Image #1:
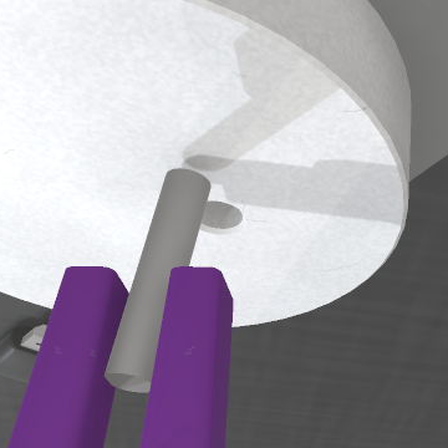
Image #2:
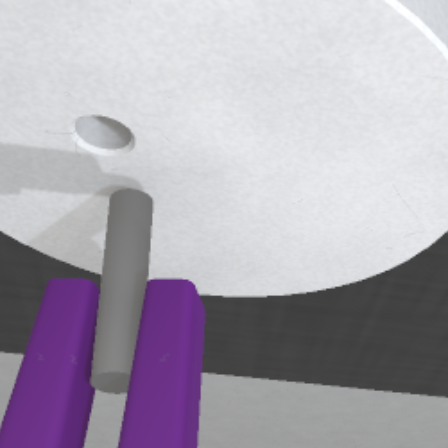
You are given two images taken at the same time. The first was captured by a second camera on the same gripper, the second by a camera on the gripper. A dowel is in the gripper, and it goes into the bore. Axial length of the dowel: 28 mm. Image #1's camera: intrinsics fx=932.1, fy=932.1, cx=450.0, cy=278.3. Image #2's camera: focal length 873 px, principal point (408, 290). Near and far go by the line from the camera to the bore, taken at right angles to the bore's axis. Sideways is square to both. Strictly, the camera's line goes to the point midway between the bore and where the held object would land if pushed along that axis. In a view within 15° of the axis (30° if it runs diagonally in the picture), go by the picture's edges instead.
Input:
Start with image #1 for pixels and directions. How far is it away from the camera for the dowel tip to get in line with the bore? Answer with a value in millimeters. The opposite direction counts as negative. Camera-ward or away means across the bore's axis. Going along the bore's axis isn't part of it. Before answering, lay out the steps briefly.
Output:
Image #1: tip at (188, 181), bore at (217, 218)
Image #2: tip at (131, 201), bore at (102, 136)
Let g be the gap along the axis, d the offset away from image #1's camera, and s the offset to the right in image #1
s ≈ -4.5 mm
In image #1 it looks -4.1 mm out along the axis: 0.83 g + 0.56 d + 0.01 s = -4.1
In image #2 it looks 7.8 mm out along the axis: 0.8 g - 0.59 d + 0.06 s = 7.8
Solving: g = 2.3 mm, d = -10.6 mm
Final answer: 10.6
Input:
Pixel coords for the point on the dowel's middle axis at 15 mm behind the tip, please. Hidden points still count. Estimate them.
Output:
(158, 283)
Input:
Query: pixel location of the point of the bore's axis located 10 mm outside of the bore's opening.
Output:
(207, 278)
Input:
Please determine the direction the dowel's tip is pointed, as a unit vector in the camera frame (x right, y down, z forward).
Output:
[0.11, -0.88, 0.47]
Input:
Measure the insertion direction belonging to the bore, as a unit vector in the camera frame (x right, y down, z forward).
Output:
[0.00, -0.85, 0.53]
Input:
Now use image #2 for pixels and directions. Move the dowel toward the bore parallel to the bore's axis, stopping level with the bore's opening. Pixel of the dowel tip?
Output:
(134, 188)
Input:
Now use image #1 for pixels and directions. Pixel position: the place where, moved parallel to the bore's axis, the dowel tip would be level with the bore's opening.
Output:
(191, 167)
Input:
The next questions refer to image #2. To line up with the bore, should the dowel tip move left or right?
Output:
Left
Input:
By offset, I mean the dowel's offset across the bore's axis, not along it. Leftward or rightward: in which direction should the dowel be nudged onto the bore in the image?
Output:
Leftward
